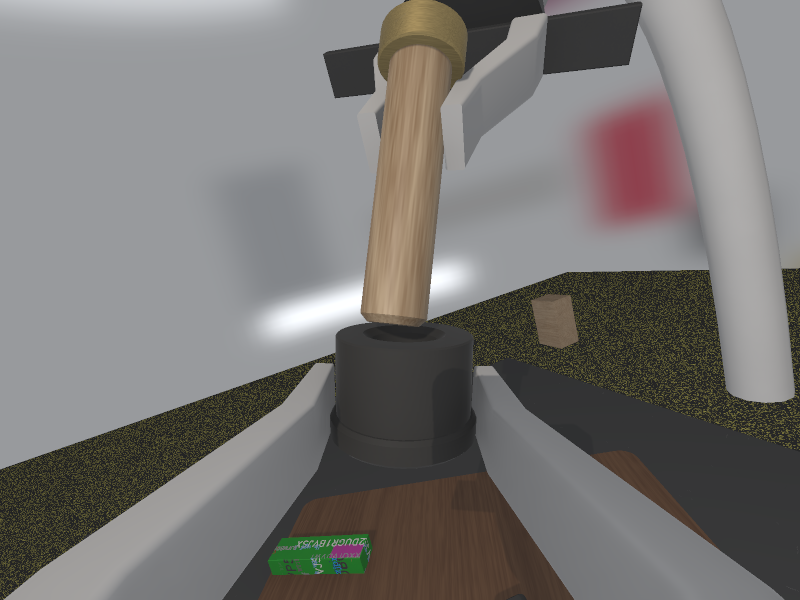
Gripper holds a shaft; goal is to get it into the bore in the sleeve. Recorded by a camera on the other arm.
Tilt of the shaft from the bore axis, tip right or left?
left
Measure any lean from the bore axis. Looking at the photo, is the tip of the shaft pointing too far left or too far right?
It's pointing too far left.
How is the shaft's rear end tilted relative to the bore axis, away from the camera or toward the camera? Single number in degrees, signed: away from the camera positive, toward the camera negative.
12
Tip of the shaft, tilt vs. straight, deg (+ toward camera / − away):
12°
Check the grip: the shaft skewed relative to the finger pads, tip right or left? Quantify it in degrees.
0°
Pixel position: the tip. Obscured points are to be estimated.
(392,324)
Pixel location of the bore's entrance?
(404,332)
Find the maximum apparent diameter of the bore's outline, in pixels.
69 px
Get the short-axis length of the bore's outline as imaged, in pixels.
14 px
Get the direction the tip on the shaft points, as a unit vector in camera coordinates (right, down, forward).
[-0.11, 0.99, -0.09]
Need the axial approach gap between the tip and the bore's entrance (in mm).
2 mm
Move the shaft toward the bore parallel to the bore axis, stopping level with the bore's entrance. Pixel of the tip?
(392,332)
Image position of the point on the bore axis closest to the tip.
(404,324)
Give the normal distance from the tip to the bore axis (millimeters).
3 mm
